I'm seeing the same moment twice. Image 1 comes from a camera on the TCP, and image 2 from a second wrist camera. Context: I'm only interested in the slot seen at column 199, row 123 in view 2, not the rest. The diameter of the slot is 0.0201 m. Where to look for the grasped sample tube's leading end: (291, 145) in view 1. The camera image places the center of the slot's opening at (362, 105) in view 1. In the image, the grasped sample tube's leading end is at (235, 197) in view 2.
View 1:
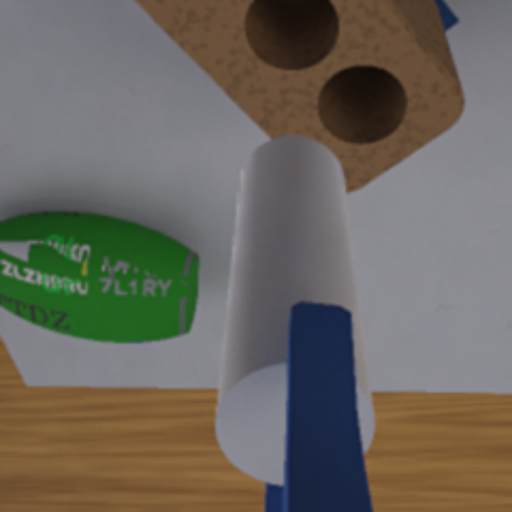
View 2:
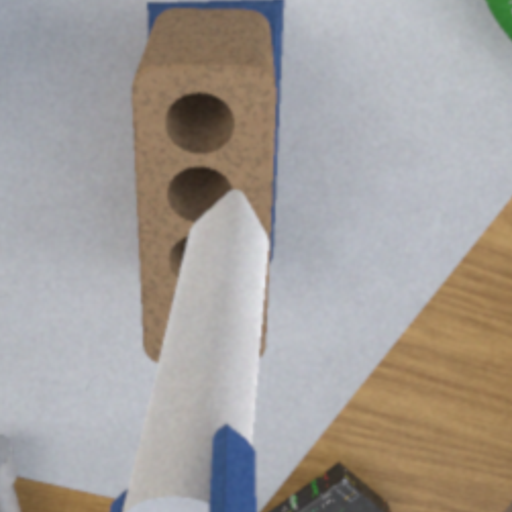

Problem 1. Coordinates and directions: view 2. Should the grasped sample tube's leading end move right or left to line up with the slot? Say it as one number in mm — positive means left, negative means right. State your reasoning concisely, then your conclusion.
Tip at (235, 197), slot at (199, 123)
Gap along the axis ≈ 20.1 mm
Pushed straight in, it lands at (236, 158)
Its miss has a component of 39.1 px right
Scale that way ≈ 3.44 px/mm
Offset = 39.1 / 3.44 = 11.4 mm
So: +11.4

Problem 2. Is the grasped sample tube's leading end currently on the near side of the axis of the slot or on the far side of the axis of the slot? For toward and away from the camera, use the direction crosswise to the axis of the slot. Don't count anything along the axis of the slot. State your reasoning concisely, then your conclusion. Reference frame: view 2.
View 2: tip at (235, 197), slot at (199, 123)
View 1: tip at (291, 145), slot at (362, 105)
Let g be the gap along the axis, d the offset away from view 2's camera, and s the offset to the right in view 2
s ≈ 11.4 mm
In view 2 it looks 18.2 mm out along the axis: 0.47 g + 0.88 d - 0.05 s = 18.2
In view 1 it looks 6.3 mm out along the axis: 0.48 g - 0.77 d + 0.43 s = 6.3
Solving: g = 20.0 mm, d = 10.6 mm
So: Far side

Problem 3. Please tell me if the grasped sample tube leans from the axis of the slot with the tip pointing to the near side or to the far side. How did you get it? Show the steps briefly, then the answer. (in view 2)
Tip at (235, 197)
50 mm back along its center line: (210, 354)
If it were straight, that would be at (232, 341)
The difference has a component of 14.9 px to the far side
At about 3.85 px/mm, that's 14.9 / 3.85 = 3.9 mm
Its tail end leans asin(3.9 / 50) = 4° that way, so its tip points to the near side
So: Near side

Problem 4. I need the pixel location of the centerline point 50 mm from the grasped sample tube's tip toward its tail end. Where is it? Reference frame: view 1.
(293, 278)

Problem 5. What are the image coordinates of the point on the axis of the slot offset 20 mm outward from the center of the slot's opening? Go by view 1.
(367, 152)

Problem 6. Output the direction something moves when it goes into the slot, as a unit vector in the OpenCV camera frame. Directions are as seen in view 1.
[0.00, -0.56, 0.83]

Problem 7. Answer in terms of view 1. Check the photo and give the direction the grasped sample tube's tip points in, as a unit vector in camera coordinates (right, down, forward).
[-0.02, -0.46, 0.89]

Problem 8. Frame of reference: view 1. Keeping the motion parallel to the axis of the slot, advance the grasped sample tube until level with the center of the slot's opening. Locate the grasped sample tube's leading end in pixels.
(292, 98)
